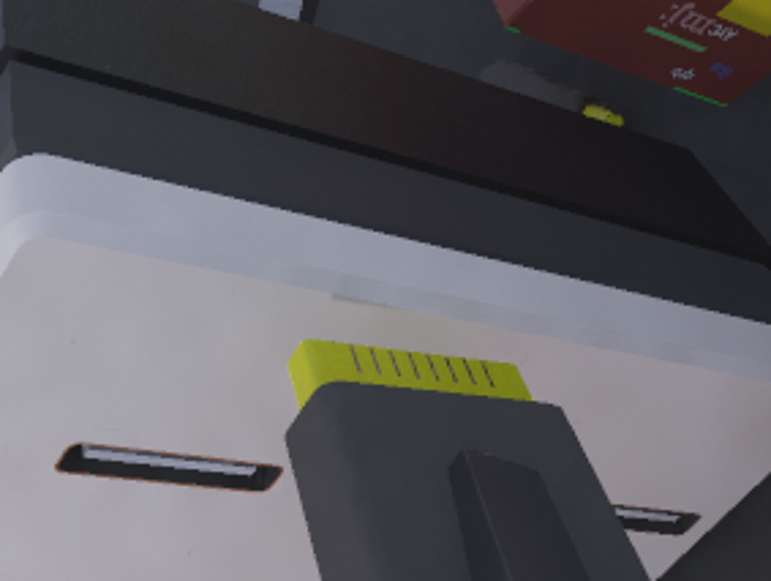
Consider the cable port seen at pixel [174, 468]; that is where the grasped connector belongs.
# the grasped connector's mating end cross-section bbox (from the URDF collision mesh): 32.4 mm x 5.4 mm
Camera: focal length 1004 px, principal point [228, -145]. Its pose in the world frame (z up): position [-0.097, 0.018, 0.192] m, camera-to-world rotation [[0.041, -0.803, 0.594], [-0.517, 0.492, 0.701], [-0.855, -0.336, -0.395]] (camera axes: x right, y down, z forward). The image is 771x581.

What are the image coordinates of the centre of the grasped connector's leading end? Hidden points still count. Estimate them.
[406, 364]
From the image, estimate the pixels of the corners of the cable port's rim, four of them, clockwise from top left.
[72, 443], [284, 467], [265, 491], [53, 470]
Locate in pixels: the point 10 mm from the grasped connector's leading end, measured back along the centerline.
[436, 443]
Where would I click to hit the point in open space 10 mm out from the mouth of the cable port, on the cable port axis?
[187, 547]
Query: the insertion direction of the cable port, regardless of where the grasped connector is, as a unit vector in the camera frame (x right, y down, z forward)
[-0.21, -0.47, 0.86]
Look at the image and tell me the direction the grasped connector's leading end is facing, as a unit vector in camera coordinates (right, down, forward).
[-0.20, -0.47, 0.86]
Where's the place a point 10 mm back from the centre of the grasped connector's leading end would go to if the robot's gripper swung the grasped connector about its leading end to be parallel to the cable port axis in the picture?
[437, 443]
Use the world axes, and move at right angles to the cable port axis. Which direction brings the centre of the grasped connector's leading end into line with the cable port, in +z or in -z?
+z
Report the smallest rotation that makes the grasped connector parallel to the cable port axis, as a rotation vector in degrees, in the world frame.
[0, 0, 0]
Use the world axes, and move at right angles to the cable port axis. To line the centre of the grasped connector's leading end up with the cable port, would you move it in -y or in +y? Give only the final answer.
+y
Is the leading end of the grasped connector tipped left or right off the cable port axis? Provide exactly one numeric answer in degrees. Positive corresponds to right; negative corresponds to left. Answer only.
1
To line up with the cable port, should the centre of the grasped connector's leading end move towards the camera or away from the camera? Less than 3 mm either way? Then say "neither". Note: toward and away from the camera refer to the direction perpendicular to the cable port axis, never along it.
Away
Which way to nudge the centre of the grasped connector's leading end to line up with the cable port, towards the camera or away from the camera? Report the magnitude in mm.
Away, 17.1 mm
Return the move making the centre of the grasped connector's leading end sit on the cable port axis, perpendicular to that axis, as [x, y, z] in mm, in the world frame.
[-16.2, 29.6, 14.0]
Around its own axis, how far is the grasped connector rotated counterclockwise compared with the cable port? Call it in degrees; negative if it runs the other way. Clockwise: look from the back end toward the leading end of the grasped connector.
4
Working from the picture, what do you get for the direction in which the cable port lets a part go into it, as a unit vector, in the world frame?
[0.88, 0.48, 0.00]
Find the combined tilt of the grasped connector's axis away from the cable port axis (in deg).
1 degree
